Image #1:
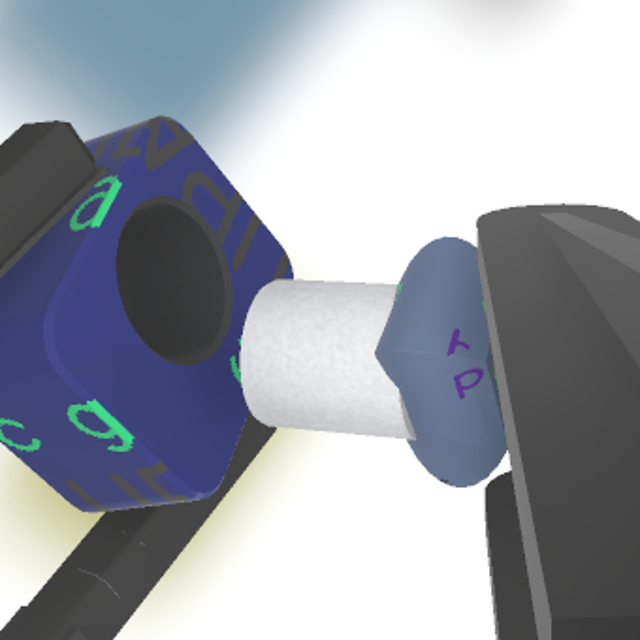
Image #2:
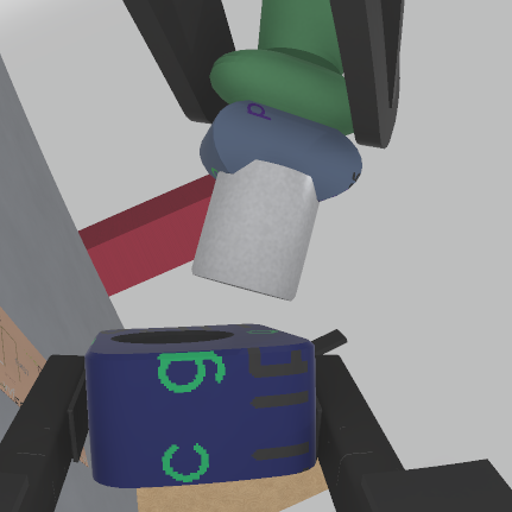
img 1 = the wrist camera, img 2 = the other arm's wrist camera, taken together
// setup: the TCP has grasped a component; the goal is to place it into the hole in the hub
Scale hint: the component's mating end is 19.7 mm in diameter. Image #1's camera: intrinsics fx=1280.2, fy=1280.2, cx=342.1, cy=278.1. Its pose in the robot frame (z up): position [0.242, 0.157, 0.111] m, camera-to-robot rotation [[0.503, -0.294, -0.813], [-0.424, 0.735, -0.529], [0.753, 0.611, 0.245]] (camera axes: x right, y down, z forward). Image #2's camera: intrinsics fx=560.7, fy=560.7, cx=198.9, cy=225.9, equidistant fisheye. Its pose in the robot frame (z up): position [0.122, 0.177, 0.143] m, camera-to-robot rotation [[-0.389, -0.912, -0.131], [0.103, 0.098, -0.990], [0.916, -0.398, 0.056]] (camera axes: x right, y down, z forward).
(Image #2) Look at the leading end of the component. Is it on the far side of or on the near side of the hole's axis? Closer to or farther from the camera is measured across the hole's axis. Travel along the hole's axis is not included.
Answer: near side
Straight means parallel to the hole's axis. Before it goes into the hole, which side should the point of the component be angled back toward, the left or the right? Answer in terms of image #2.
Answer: It should be angled back toward the right.
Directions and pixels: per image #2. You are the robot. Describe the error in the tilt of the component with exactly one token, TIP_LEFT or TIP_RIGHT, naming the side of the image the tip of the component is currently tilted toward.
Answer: TIP_LEFT
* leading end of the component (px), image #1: [271, 352]
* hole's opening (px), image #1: [177, 280]
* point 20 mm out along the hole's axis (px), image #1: [296, 250]
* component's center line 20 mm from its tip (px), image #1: [413, 362]
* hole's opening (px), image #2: [172, 336]
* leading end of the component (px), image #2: [241, 288]
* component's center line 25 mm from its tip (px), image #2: [276, 158]
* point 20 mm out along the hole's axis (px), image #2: [168, 229]
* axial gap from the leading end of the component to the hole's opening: 9 mm
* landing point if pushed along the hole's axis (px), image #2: [243, 334]
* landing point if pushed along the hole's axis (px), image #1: [222, 361]
